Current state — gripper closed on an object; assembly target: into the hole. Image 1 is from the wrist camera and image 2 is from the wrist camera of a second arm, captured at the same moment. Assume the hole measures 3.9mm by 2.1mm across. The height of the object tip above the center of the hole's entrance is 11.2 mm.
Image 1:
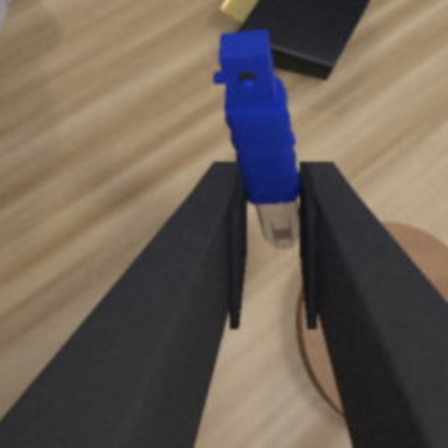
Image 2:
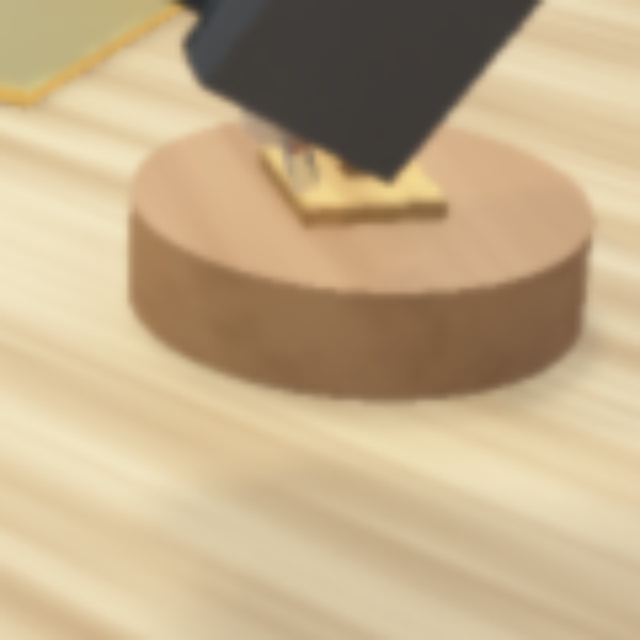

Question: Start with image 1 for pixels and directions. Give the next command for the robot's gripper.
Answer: Swing the object's rear end 12.1 deg right and 17.3 deg toward the bottom of the picture, pivoting on its leading end. Shift the object 28.0 mm right and 13.3 mm toward the bottom of the picture. Then slide it straight in.
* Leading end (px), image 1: (285, 244)
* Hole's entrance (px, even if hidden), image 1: (403, 318)
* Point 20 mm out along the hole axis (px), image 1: (433, 312)
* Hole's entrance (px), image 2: (351, 170)
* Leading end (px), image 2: (303, 179)
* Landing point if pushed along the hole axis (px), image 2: (296, 303)
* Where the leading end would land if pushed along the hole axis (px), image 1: (279, 252)
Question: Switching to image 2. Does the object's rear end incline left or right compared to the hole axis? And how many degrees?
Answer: Hard to tell from this view: probably between 34.0 deg left and 0.0 deg. I'd look again from closer, or from another side.
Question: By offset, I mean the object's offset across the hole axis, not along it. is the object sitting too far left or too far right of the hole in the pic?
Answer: too far left
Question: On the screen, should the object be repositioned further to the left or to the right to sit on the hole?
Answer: It should be repositioned further to the right.
